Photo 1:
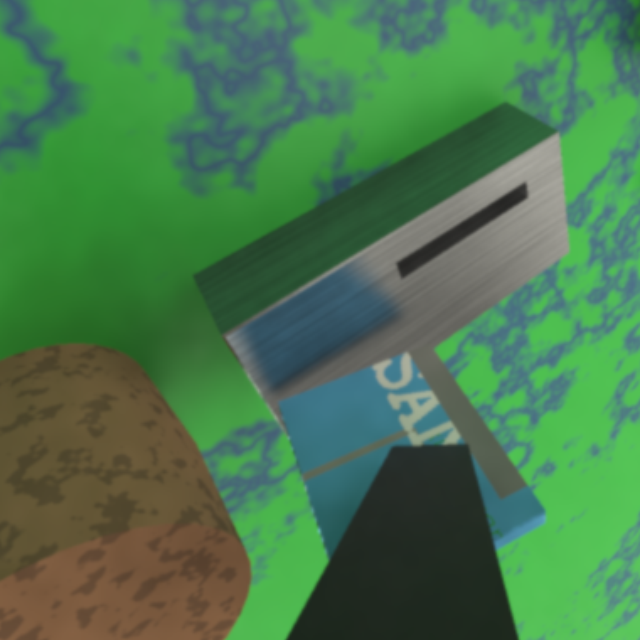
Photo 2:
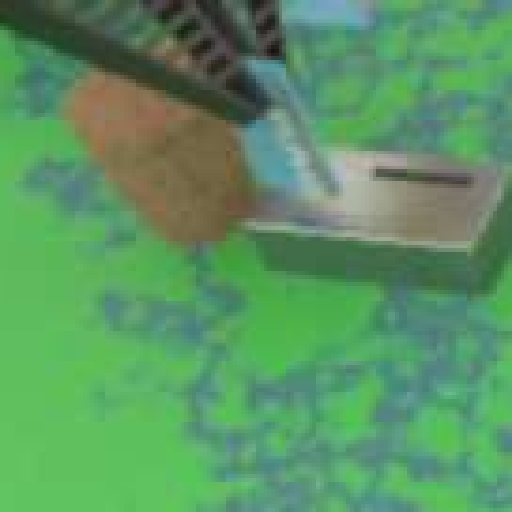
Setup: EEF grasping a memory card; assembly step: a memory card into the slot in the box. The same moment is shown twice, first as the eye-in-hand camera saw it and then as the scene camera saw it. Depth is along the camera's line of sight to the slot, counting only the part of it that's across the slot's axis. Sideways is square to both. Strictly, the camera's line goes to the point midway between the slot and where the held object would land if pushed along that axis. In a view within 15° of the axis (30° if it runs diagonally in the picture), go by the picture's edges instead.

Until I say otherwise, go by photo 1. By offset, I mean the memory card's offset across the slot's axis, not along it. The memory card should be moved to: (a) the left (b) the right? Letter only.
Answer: b
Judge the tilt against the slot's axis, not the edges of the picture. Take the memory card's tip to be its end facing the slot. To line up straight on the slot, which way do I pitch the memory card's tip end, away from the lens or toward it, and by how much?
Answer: Toward the lens, 8°
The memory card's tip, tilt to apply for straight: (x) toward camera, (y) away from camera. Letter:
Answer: x
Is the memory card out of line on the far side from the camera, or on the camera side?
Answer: On the far side from the camera, 4 mm.
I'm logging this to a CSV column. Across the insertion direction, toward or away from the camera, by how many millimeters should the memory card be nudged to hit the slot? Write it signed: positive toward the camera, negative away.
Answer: 4
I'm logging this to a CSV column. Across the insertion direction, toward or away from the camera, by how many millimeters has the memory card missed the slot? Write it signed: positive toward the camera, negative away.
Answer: -4
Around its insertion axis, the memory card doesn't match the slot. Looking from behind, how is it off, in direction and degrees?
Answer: Clockwise by 13°
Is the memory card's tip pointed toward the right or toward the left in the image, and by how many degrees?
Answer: Toward the right, 4°
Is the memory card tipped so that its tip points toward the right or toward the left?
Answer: Its tip points toward the right.
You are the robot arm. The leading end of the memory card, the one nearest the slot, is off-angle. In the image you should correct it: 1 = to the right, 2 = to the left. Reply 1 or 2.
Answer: 2
